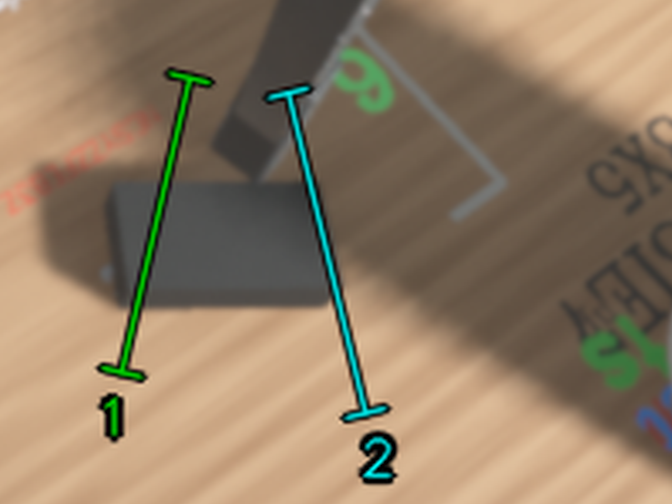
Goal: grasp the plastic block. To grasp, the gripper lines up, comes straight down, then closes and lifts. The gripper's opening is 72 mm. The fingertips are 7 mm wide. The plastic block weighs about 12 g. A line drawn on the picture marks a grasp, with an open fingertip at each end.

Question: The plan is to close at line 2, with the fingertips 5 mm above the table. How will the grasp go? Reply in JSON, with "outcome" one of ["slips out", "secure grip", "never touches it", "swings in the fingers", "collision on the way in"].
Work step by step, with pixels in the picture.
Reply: Open fingertips: (288, 93) and (365, 413)
Way in: clear.
The fingers overlap it by 8 mm from their tips.
Width at the pads: 23 mm
Once gripped, the pads press on it head-on.
Weight: about 12 g
Center of mass: (219, 244), 22 mm horizontally from the middle of where it's gripped
The pads can hold that.
Answer: {"outcome": "secure grip"}
